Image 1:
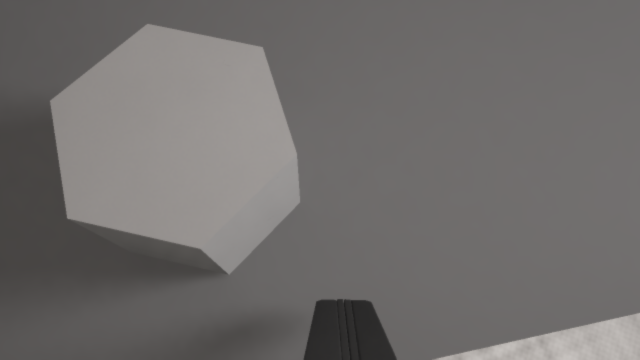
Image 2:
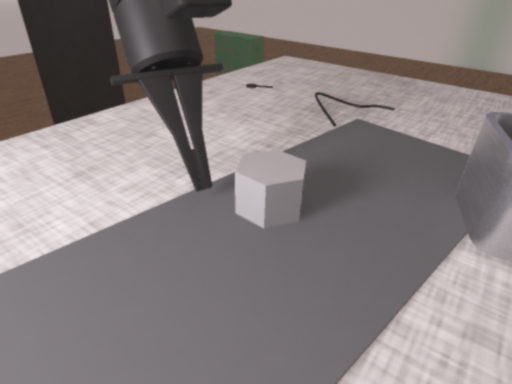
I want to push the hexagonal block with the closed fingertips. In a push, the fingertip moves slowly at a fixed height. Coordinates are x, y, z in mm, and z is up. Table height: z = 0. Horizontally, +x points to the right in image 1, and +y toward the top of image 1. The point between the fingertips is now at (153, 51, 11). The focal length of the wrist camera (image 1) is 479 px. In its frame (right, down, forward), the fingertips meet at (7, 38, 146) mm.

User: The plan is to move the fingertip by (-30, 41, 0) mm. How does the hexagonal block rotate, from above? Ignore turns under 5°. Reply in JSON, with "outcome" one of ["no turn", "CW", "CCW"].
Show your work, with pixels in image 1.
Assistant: The push goes from (343, 305) to (251, 177).
In image 1, it goes mostly up.
The center of mass is at (191, 158). Projected to the push's height, it's at (199, 170).
The push's line passes right of the center of mass.
Pushing up, right of the center of mass, turns it counterclockwise.
Answer: {"outcome": "CCW"}
